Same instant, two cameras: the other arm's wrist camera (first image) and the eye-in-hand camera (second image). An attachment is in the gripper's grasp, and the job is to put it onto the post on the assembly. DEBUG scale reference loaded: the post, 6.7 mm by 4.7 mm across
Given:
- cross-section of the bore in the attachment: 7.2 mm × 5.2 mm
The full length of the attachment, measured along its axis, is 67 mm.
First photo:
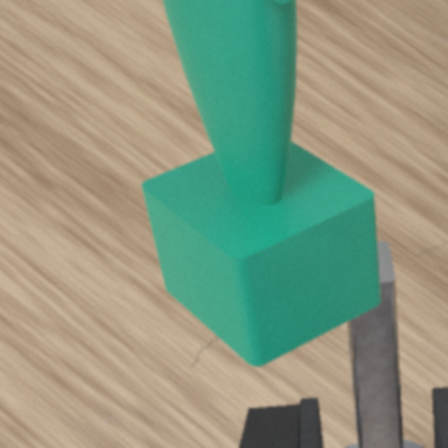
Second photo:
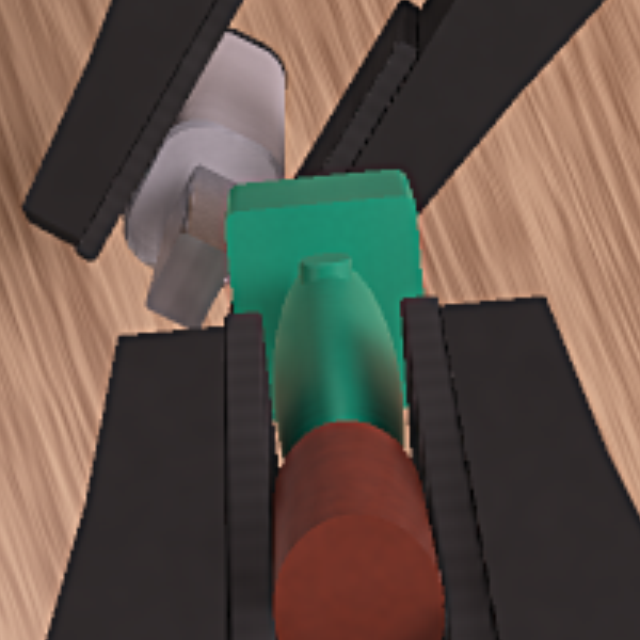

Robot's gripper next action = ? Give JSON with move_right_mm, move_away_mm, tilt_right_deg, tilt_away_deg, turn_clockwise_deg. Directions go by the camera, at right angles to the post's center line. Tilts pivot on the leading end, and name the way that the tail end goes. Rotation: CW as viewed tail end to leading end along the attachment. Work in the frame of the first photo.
{"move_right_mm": 8.9, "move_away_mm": 5.4, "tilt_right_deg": 0, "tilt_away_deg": 0, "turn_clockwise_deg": 33}
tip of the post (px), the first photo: (367, 263)
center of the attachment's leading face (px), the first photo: (271, 296)
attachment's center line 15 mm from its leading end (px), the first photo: (248, 143)
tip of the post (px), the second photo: (189, 282)
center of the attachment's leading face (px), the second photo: (325, 275)
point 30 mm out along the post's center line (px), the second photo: (169, 391)
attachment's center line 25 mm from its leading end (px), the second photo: (334, 363)
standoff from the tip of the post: 0.13 cm
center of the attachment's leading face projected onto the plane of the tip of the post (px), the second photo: (325, 272)
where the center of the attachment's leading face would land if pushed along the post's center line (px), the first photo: (273, 308)

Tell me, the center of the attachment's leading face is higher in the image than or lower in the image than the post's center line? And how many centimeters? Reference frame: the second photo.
0.08 cm higher

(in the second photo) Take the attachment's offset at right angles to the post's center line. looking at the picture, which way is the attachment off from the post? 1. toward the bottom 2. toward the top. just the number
2
